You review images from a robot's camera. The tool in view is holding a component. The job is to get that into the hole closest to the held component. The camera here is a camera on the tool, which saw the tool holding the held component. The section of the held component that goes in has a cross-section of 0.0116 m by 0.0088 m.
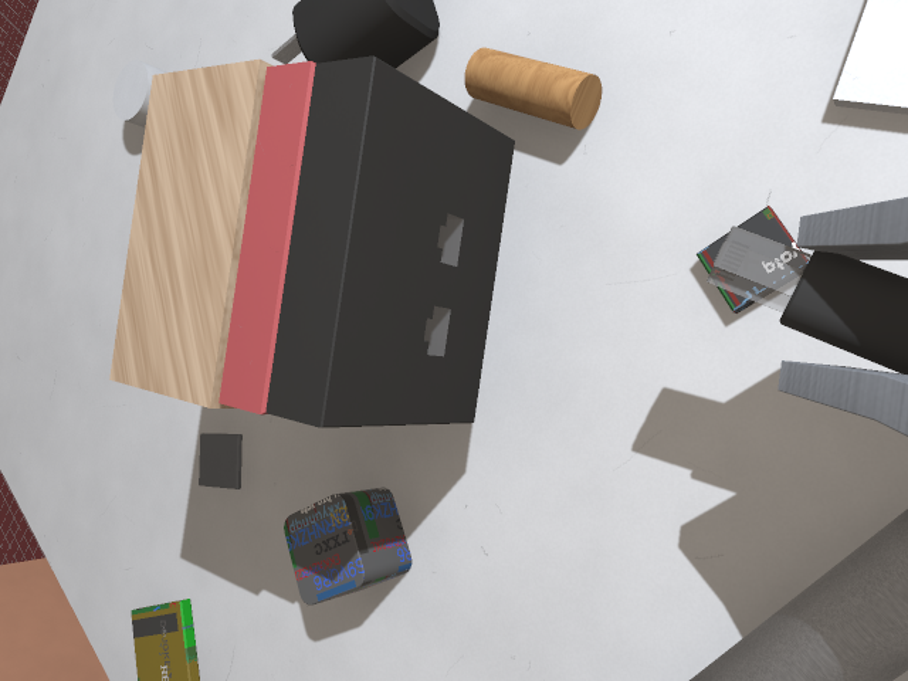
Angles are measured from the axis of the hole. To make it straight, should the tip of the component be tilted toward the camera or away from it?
The tip should be tilted 9.9° away from the camera.
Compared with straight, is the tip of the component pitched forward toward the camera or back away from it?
The tip is pitched forward toward the camera.
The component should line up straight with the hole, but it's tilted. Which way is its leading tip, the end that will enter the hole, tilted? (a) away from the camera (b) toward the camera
b
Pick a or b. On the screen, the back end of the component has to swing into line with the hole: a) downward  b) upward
b
